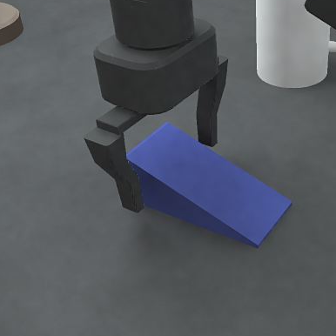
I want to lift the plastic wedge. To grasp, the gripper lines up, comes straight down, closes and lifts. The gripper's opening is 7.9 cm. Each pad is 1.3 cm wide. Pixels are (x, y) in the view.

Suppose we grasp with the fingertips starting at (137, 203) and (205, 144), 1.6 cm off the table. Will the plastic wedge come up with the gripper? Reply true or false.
true
